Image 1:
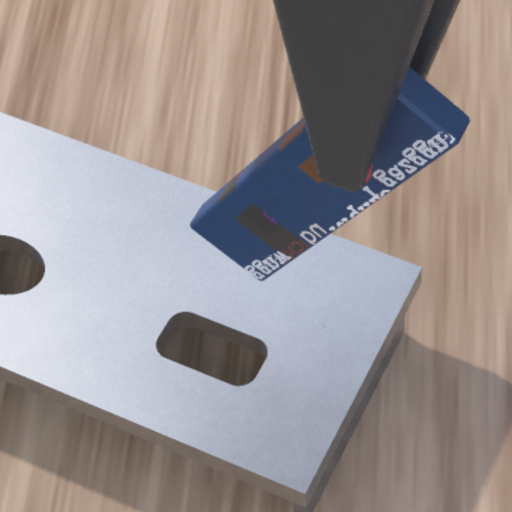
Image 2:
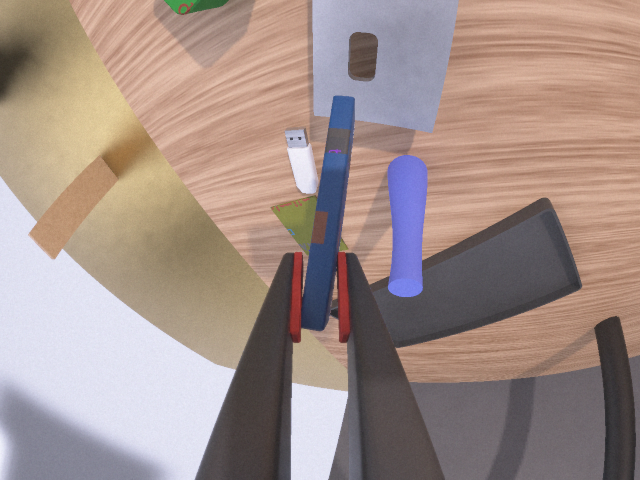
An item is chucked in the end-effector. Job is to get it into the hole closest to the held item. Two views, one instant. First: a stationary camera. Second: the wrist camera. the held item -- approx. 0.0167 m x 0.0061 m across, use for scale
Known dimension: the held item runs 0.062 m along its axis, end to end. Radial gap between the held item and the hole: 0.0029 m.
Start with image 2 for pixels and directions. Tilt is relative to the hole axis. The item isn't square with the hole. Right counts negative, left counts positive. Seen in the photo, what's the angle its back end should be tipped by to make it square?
3°
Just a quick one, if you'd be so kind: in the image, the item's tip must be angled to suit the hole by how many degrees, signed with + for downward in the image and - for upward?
+33°
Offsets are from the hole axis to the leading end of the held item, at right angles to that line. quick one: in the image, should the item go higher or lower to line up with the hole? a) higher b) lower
a
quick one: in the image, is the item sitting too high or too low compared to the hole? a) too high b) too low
b
